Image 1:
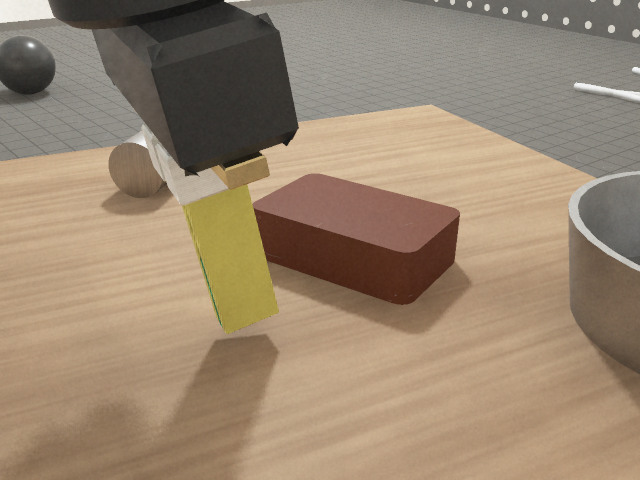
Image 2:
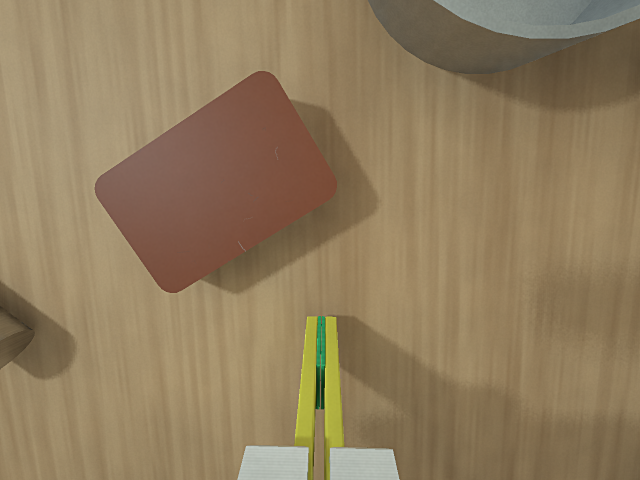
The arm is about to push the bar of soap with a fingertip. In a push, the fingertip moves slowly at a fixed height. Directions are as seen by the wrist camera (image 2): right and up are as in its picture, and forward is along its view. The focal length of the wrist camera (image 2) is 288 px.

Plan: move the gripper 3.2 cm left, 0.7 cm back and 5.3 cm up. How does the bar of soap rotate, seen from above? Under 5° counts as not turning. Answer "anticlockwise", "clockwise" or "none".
none

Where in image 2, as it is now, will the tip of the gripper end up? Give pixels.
[244, 214]

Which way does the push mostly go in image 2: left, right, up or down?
up

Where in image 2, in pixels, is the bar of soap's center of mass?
[225, 189]

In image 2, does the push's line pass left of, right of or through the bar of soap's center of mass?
Through it

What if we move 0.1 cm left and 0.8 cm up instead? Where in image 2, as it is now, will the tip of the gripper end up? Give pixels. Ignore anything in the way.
[320, 317]
